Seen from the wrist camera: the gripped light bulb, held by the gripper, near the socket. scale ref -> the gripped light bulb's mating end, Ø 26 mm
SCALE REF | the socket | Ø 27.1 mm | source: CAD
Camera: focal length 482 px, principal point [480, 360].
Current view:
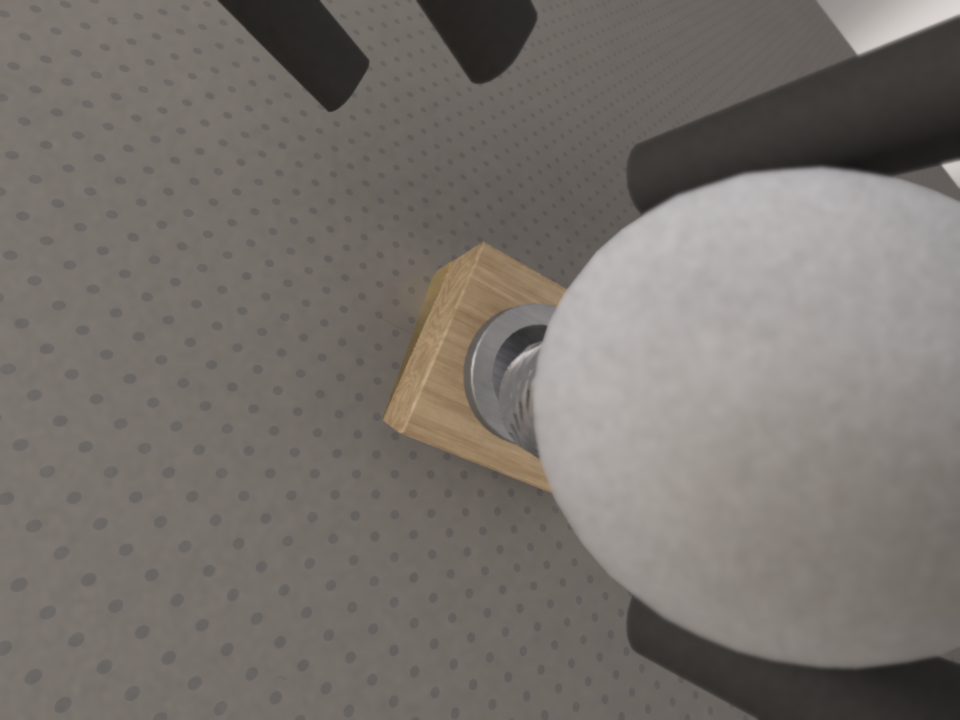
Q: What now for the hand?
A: Swing the gripped light bulb's rear end 3° toward the bottom of the picture and 7° further from the camera, pivoting on its leading end. Shift the gripped light bulb 5 mm toward the top of the picture and 8 mm further from the camera. Then push it straight in.
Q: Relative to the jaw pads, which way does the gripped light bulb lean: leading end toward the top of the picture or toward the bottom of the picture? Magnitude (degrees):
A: 4° down
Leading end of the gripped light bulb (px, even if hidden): [553, 399]
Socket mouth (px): [539, 375]
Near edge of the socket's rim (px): [492, 370]
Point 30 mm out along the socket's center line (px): [607, 379]
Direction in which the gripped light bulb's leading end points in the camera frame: [-0.23, 0.07, 0.97]
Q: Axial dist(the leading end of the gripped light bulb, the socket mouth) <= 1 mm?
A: No
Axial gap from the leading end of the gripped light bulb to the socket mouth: 23 mm
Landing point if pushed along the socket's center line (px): [509, 393]
